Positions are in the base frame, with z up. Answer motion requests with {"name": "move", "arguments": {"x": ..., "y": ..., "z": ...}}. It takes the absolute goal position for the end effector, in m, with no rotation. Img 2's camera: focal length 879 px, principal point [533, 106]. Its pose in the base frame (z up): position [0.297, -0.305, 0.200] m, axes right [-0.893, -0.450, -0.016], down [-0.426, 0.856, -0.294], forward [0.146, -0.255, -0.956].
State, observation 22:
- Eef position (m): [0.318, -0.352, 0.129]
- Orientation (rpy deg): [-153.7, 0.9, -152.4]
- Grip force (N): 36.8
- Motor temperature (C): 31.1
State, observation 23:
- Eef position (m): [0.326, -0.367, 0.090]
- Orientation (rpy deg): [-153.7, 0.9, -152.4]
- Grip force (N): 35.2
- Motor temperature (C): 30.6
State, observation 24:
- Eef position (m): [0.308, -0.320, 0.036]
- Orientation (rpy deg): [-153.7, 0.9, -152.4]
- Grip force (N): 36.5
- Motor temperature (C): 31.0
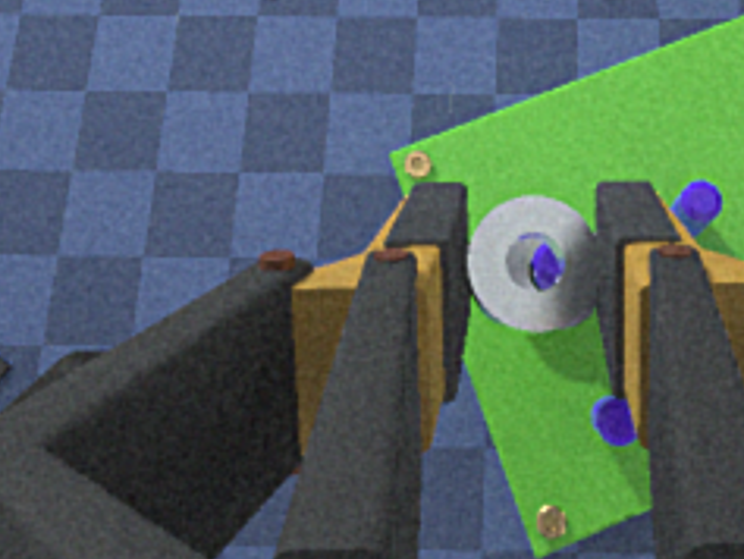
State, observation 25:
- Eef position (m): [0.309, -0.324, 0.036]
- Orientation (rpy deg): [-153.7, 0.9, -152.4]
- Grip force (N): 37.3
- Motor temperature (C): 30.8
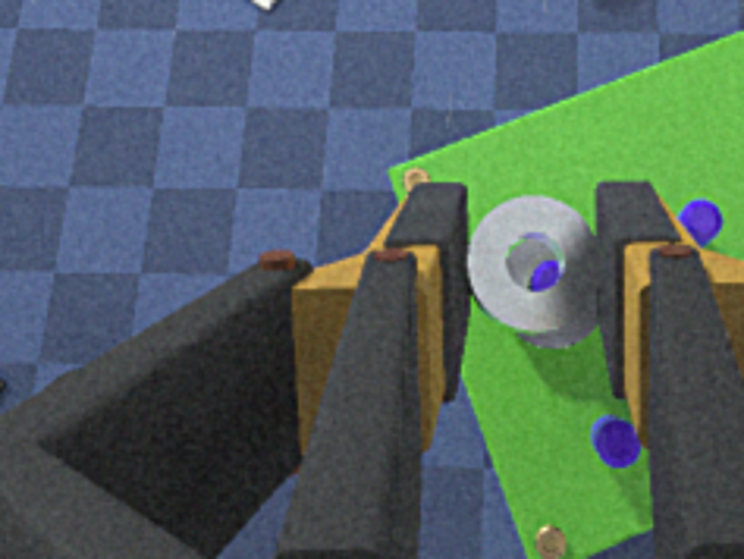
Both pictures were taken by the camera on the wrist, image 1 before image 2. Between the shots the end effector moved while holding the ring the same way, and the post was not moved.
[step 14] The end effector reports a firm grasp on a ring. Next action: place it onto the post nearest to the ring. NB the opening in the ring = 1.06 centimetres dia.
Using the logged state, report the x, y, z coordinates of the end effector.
[0.309, -0.324, 0.036]

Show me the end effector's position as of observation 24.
[0.308, -0.320, 0.036]

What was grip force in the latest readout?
37.3 N
